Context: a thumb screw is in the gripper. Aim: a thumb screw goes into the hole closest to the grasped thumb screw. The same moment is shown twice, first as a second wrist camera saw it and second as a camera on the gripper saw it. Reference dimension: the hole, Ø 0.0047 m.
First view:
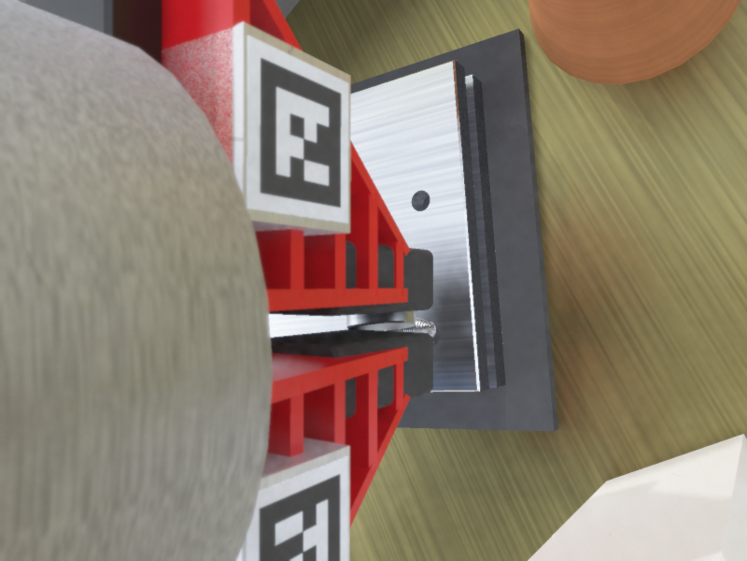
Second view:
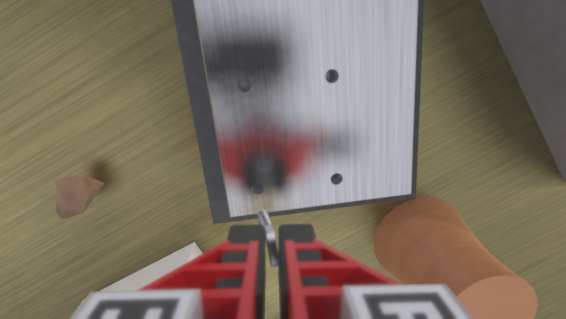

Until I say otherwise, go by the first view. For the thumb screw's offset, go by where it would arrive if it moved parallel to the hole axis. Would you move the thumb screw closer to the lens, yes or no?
No
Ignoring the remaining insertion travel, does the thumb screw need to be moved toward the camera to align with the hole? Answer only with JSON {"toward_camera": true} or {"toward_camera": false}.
{"toward_camera": false}
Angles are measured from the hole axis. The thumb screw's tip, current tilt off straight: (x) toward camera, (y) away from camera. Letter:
y
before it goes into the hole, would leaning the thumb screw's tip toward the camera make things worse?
no
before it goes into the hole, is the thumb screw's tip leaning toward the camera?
no
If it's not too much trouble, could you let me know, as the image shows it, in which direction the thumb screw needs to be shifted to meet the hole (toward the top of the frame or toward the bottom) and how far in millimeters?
Toward the bottom of the frame, 1.1 mm
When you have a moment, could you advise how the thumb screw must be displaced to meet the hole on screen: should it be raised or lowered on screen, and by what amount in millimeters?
Lowered, 1.1 mm
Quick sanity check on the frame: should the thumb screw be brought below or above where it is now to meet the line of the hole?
Below
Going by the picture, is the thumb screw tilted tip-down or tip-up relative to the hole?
tip-down
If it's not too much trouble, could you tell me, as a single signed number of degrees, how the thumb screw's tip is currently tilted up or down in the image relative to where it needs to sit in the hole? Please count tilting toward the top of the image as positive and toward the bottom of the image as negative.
-6.2°
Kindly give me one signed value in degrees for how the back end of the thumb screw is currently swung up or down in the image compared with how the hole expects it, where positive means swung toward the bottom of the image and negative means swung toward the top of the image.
-6.2°
